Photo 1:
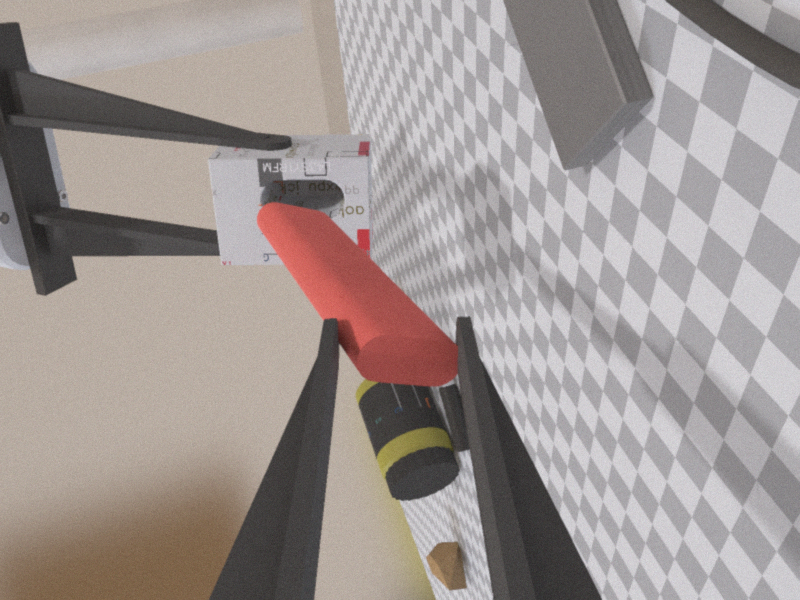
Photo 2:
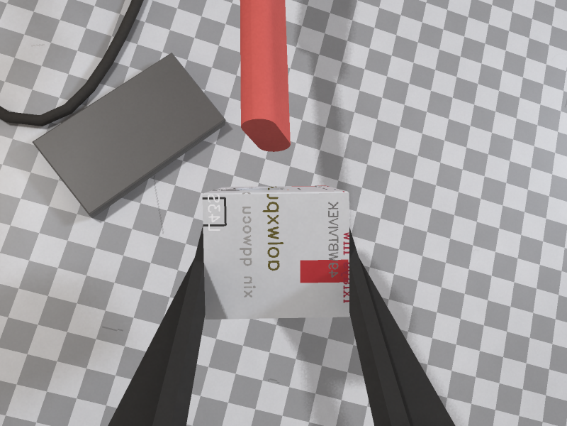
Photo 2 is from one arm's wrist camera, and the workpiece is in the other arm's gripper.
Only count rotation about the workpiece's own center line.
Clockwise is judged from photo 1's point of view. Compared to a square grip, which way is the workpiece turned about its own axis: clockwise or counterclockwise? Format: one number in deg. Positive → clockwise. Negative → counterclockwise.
18.6
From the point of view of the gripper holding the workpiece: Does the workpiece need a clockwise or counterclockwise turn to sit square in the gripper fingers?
Counterclockwise
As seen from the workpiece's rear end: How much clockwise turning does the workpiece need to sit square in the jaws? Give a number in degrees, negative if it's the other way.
-18.6
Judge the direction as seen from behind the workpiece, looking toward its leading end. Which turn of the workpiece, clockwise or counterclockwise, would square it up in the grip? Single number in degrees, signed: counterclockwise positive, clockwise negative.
18.6
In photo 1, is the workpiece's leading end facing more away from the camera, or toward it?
Away
